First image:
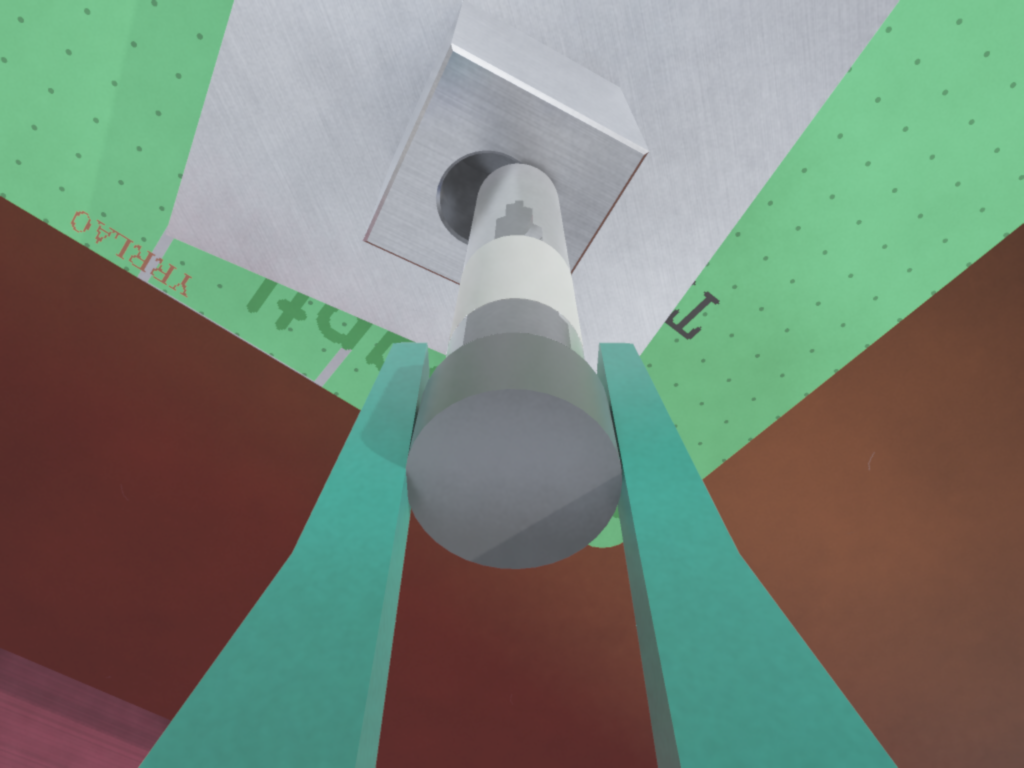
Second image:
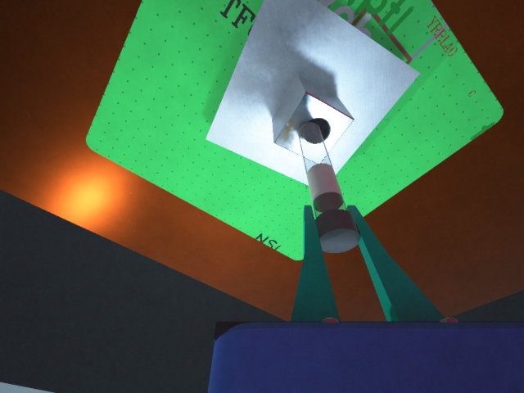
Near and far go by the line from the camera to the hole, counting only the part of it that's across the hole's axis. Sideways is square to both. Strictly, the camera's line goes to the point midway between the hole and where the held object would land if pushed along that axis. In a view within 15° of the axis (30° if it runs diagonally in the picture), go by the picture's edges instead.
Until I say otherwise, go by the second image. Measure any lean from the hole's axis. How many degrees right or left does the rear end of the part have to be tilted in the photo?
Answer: 2° right.
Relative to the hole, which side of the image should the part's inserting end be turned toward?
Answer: Left
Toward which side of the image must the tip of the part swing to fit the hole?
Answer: Left
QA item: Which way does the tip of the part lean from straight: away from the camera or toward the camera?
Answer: The tip leans 7° toward the camera.
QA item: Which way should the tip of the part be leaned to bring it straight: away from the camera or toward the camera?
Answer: The tip should be leaned 7° away from the camera.
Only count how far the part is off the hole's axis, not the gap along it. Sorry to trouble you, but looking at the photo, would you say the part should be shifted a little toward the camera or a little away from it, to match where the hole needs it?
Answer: away
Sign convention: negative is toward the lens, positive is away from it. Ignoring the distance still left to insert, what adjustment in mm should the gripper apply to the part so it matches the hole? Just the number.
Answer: 2.7
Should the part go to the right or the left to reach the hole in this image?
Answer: The right
